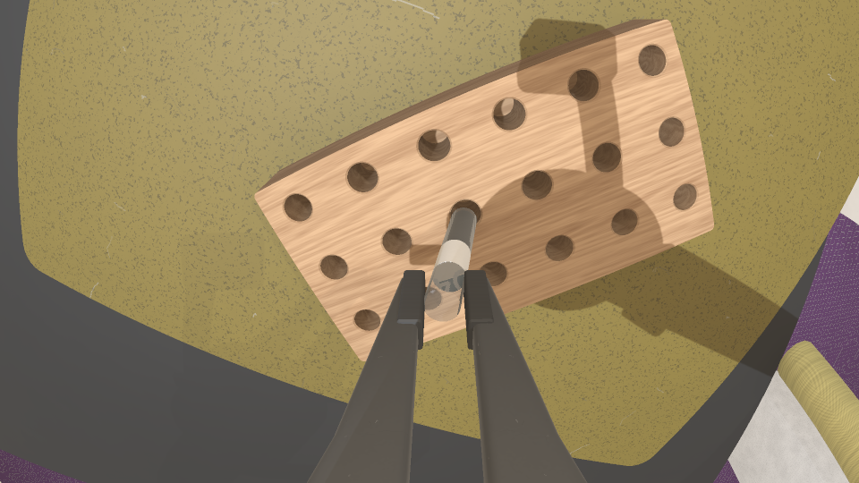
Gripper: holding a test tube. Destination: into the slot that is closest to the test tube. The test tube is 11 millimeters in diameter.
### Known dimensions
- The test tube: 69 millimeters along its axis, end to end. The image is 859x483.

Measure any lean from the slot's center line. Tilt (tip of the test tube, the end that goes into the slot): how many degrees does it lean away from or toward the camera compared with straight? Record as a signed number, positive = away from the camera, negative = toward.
4°
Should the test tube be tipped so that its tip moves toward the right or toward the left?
Its tip should move toward the left.
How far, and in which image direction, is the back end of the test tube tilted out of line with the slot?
8° to the left
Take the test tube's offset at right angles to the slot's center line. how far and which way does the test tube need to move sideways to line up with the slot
1.0 mm right
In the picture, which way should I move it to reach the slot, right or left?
right
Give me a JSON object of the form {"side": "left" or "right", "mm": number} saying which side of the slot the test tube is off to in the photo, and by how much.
{"side": "left", "mm": 1.0}
